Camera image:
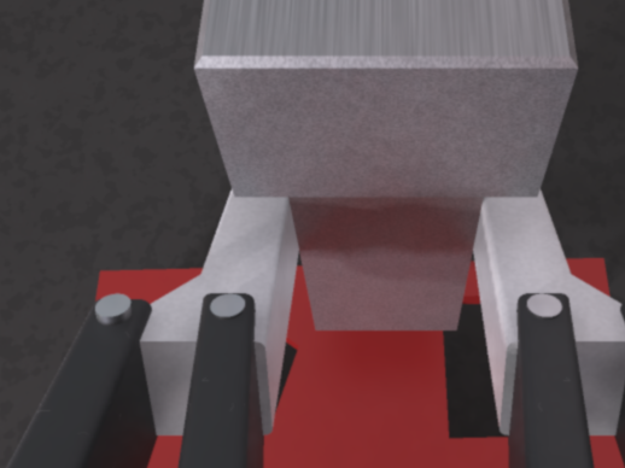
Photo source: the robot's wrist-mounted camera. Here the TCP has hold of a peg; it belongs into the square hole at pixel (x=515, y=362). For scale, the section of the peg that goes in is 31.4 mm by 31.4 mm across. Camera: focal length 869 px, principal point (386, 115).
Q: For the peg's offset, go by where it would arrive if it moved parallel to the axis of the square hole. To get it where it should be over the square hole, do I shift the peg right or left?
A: right

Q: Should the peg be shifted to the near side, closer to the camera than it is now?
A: Yes

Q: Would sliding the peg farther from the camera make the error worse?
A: Yes

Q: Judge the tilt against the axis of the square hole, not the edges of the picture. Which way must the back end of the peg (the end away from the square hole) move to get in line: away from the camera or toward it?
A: Toward it
